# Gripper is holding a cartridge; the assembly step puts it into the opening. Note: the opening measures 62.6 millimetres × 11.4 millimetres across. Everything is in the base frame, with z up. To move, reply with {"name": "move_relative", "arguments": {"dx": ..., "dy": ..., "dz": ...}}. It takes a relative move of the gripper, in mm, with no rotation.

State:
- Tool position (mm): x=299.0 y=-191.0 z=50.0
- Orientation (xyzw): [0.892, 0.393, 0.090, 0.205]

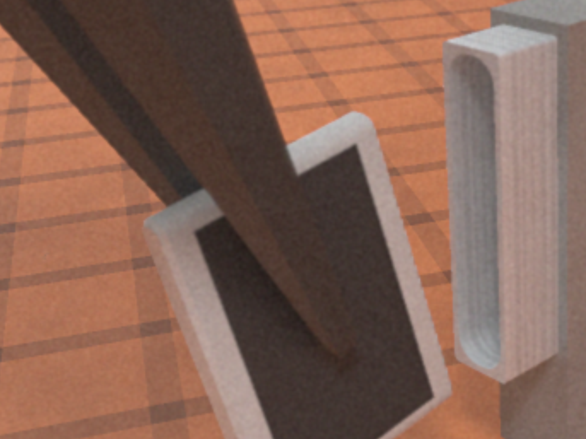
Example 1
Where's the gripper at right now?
x=299.0 y=-191.0 z=50.0
